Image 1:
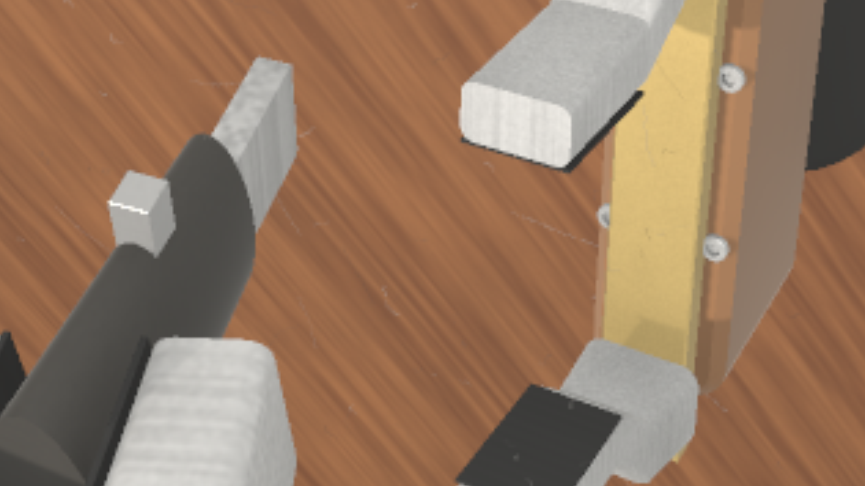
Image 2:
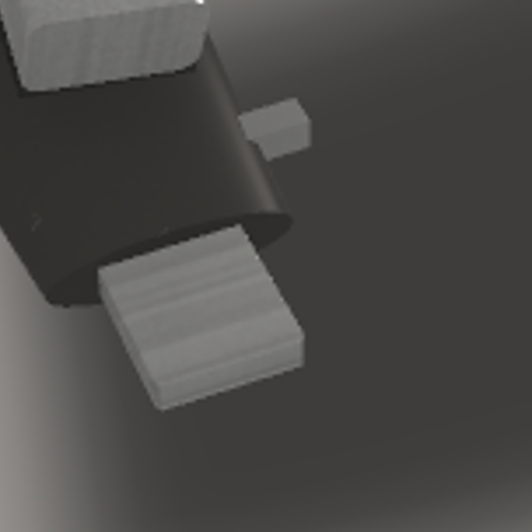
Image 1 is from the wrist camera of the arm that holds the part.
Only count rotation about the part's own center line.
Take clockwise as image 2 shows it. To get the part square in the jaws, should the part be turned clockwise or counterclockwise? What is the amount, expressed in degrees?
clockwise, 6.4°

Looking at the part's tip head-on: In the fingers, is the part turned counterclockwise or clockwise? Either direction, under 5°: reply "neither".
counterclockwise
